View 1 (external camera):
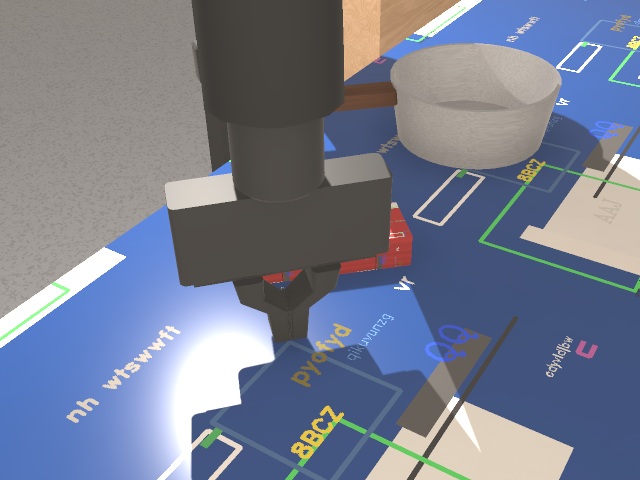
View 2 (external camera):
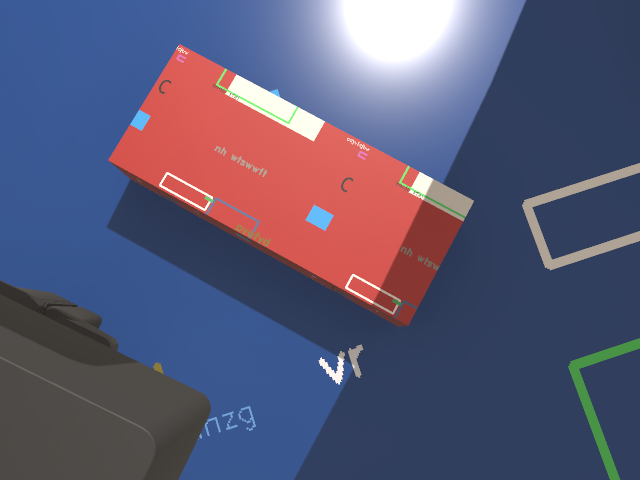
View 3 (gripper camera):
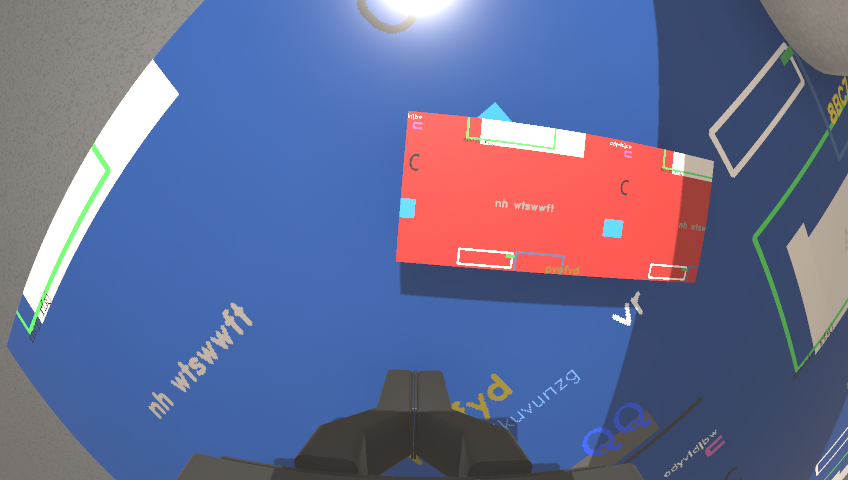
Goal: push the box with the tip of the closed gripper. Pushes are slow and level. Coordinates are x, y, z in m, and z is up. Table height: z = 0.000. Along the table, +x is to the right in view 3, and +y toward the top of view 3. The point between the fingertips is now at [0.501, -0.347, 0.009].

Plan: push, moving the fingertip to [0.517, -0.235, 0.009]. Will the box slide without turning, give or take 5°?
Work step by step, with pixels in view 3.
The push goes from [414, 395] to [460, 99].
In view 3, it goes mostly up.
The center of mass is at [563, 201]. Projected to the push's height, it's at [559, 199].
The push's line passes left of the center of mass.
Pushing up, left of the center of mass, turns it clockwise.
Answer: No.

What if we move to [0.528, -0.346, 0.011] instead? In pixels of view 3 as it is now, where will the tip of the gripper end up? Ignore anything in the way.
[481, 396]

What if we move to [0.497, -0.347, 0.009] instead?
[402, 395]
